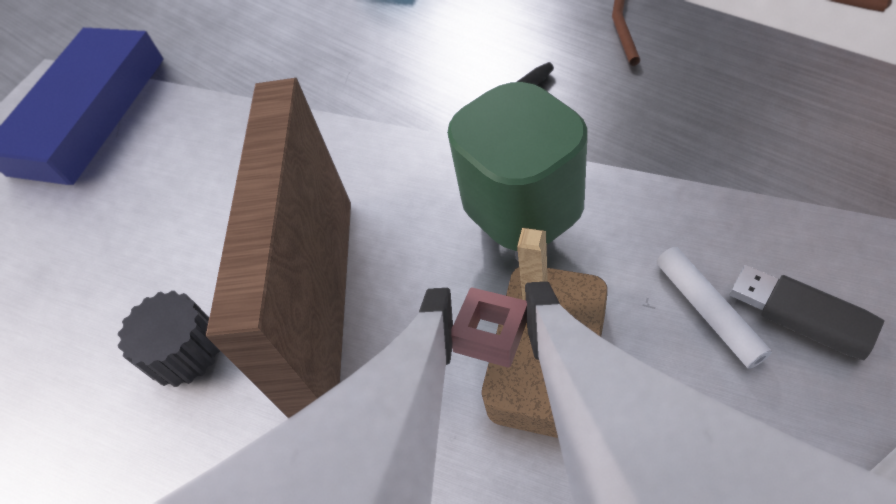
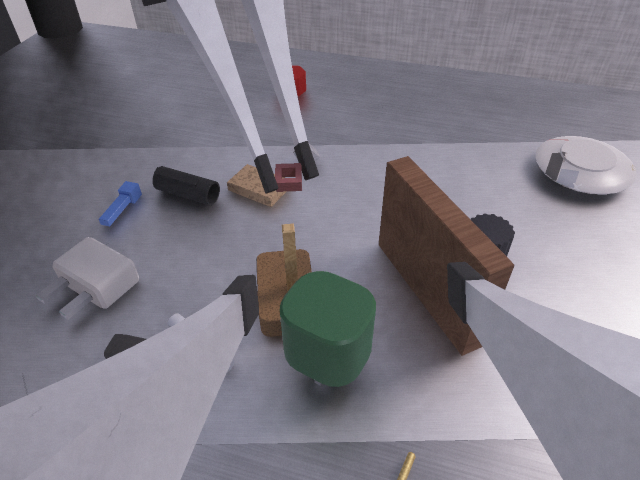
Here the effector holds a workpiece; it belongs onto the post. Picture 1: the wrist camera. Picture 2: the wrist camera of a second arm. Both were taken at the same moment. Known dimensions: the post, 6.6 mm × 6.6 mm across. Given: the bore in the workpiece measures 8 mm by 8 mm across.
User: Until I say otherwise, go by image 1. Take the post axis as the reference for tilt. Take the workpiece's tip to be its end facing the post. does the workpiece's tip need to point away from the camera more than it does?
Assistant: yes
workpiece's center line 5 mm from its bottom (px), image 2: (288, 176)
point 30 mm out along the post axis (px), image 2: (284, 183)
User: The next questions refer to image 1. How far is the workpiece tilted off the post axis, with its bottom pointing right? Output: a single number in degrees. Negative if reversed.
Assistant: -4
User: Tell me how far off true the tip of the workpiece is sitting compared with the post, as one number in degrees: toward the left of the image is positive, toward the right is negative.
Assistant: 4°
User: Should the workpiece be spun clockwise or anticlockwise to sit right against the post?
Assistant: anticlockwise
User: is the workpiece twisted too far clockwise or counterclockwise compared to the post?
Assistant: clockwise
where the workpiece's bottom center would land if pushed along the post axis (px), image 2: (289, 187)
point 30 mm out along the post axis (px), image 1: (526, 165)
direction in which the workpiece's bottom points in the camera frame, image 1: [0.08, 0.67, 0.74]
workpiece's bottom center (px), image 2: (289, 182)
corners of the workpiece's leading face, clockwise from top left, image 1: (472, 305), (528, 319), (510, 368), (451, 352)
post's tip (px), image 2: (288, 227)
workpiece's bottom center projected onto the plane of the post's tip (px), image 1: (491, 342)
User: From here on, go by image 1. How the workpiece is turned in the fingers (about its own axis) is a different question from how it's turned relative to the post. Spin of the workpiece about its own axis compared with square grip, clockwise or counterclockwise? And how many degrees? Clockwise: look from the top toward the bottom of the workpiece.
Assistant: clockwise, 22 degrees
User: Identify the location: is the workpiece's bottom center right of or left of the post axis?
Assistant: left
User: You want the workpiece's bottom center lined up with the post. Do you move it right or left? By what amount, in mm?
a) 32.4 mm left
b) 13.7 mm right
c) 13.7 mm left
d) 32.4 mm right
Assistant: b
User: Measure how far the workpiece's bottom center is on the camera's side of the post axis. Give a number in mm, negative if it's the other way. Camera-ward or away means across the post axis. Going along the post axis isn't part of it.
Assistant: 30.5
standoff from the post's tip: 3.8 mm
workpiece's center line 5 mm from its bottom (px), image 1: (489, 324)
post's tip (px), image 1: (531, 237)
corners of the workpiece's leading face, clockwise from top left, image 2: (276, 173), (301, 172), (302, 191), (276, 192)
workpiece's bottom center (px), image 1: (490, 335)
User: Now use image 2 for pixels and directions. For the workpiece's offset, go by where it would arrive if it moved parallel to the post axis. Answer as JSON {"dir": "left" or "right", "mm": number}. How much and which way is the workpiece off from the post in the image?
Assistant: {"dir": "right", "mm": 2.3}
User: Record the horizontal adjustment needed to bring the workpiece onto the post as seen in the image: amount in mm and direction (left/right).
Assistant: 2.3 mm left
